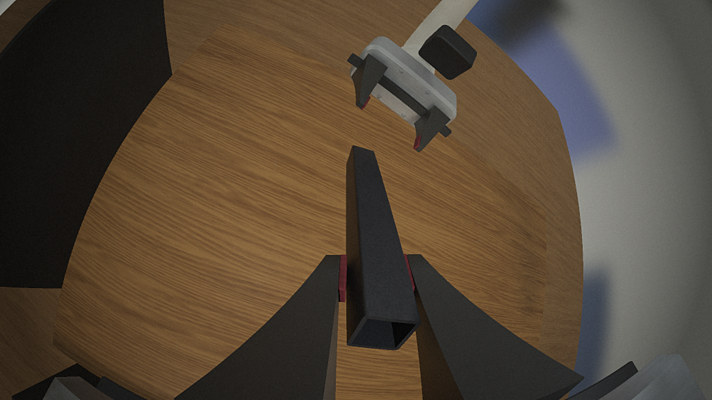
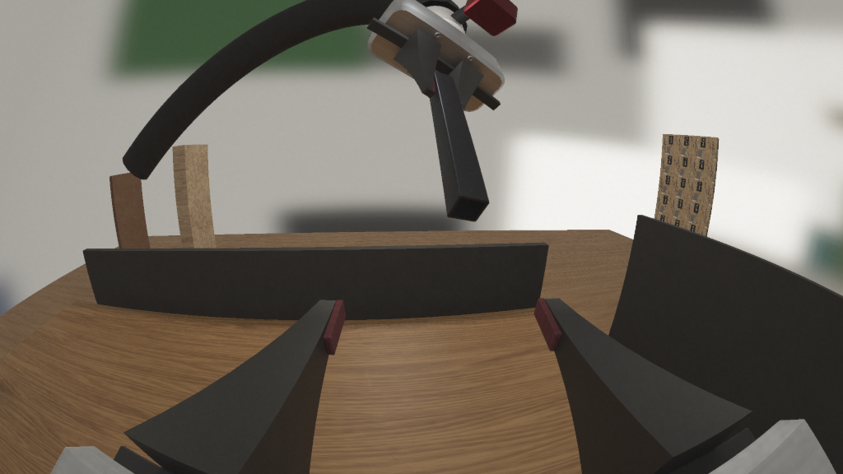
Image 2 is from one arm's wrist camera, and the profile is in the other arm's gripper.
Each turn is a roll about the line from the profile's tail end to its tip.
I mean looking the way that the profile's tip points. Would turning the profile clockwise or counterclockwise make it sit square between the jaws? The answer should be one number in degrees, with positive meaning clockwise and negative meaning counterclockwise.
-18
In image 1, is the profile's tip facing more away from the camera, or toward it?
away
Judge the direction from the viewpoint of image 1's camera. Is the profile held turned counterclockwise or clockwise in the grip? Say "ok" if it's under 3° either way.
clockwise
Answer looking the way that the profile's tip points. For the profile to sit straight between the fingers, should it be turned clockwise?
no
